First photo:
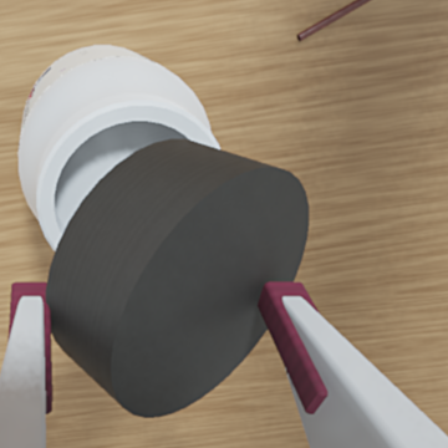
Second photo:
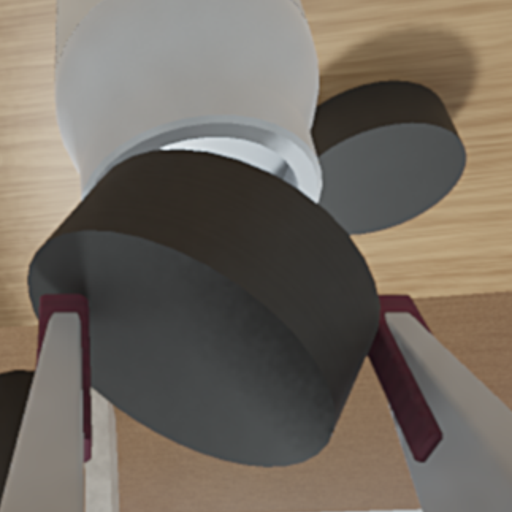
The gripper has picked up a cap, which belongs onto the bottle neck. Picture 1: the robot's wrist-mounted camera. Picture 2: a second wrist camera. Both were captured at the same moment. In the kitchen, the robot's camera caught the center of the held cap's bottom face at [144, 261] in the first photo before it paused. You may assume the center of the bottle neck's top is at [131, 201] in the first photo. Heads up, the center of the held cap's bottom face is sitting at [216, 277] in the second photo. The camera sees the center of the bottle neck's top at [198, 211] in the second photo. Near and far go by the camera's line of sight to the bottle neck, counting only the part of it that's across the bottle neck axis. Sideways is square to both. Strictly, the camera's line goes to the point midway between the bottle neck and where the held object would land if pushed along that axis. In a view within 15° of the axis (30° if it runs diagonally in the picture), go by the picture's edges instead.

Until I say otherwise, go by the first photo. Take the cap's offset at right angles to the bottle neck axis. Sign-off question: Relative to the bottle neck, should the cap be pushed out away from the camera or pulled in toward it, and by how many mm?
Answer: In toward the camera, 6 mm

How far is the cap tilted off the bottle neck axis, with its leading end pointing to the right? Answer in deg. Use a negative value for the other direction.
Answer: -28

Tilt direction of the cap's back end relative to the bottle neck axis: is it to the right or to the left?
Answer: right

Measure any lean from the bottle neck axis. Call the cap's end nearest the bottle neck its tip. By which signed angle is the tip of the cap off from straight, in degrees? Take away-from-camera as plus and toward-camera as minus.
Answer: -19°

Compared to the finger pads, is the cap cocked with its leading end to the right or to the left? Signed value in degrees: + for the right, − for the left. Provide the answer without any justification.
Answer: -33

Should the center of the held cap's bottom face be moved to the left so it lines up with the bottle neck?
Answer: no

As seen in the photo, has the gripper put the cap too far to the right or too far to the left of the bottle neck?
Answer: It has put it too far to the left.
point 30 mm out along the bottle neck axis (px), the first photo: [157, 254]
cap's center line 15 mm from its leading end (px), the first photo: [197, 292]
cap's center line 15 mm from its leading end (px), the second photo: [177, 338]
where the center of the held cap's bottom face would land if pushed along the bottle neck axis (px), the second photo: [203, 189]
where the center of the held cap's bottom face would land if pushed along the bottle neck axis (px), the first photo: [129, 224]

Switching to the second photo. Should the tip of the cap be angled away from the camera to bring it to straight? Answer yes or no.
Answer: no

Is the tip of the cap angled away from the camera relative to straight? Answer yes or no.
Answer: yes
